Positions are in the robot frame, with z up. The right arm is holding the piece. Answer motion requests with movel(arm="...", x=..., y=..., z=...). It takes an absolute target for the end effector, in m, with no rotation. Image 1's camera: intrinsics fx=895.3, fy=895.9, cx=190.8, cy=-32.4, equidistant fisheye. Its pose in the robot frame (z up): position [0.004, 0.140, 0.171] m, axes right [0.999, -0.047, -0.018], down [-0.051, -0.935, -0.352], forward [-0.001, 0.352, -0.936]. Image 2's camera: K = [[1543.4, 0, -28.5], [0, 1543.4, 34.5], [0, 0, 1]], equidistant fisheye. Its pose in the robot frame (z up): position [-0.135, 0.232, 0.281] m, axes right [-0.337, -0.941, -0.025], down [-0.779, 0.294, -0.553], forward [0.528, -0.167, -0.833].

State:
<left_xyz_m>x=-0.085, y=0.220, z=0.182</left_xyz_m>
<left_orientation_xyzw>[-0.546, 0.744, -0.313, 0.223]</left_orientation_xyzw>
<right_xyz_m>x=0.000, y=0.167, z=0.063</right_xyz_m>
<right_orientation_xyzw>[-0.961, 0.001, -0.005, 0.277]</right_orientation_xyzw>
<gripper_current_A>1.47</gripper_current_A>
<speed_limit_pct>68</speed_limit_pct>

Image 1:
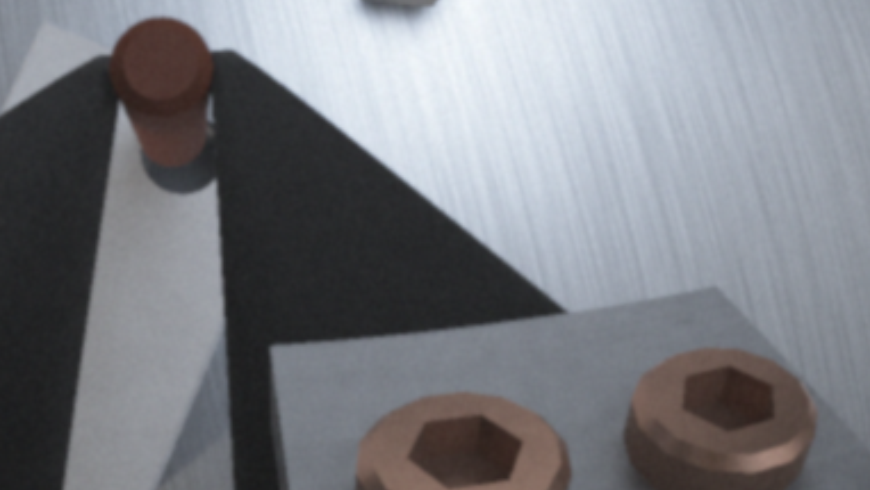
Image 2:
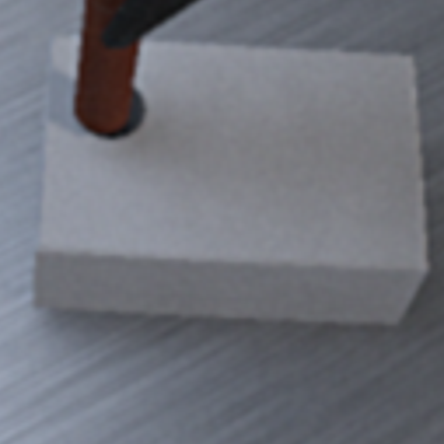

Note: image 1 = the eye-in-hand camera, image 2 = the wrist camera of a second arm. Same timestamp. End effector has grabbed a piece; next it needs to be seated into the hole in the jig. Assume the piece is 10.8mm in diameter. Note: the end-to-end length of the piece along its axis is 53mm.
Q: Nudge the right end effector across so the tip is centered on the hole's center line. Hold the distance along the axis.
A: movel(arm="right", x=0.002, y=0.164, z=0.063)
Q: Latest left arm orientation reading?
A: [-0.546, 0.744, -0.313, 0.223]
